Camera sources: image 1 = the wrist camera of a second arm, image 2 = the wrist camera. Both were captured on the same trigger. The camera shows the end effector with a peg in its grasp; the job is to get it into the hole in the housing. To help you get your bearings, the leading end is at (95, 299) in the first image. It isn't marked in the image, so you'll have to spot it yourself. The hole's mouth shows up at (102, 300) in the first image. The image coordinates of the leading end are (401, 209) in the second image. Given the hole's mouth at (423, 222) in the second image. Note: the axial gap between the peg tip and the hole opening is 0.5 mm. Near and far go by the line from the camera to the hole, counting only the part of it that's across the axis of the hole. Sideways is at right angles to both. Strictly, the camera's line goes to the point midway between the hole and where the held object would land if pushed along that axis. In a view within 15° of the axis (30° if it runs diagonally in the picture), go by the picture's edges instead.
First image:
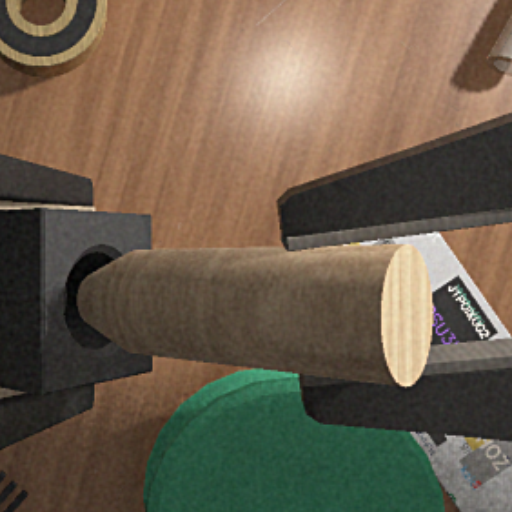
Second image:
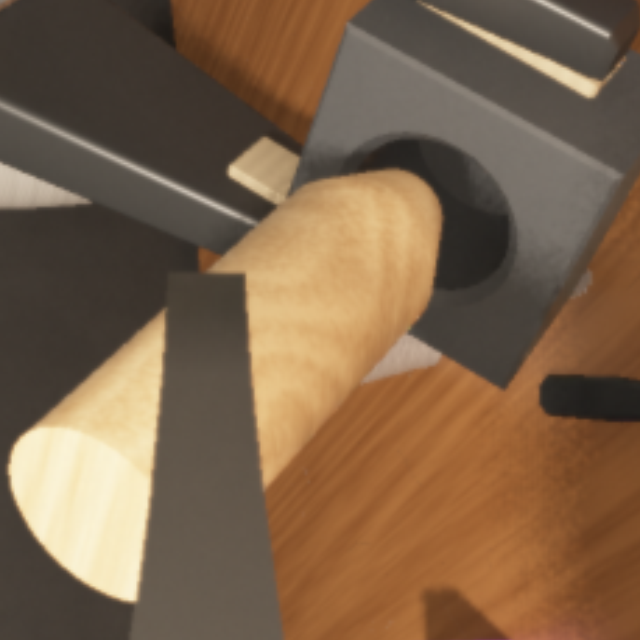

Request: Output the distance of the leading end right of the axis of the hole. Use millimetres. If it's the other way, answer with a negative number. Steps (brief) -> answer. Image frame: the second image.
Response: Leading end at (401, 209), hole at (423, 222)
Gap along the axis ≈ 0.5 mm
Pushed straight in, it lands at (403, 207)
Its miss has a component of 24.8 px left
Scale that way ≈ 8.91 px/mm
Offset = 24.8 / 8.91 = 2.8 mm
Final answer: -2.8

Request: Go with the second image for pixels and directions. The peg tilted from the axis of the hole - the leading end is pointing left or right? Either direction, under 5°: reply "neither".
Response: neither

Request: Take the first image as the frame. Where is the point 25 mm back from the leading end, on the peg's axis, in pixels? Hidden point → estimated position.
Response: (202, 304)

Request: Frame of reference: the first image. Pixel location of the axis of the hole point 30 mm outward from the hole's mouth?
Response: (237, 308)

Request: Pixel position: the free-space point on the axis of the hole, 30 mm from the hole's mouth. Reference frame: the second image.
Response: (295, 371)

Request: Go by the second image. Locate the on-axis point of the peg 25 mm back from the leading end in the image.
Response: (287, 323)

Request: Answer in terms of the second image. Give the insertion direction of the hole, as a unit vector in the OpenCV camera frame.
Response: [0.52, -0.57, 0.64]

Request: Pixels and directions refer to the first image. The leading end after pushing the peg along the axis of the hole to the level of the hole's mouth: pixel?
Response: (93, 299)

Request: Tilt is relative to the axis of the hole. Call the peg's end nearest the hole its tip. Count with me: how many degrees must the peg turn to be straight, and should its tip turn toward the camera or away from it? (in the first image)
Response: 2 degrees, toward the camera.

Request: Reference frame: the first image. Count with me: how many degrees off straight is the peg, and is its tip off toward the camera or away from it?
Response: 2 degrees, away from the camera.
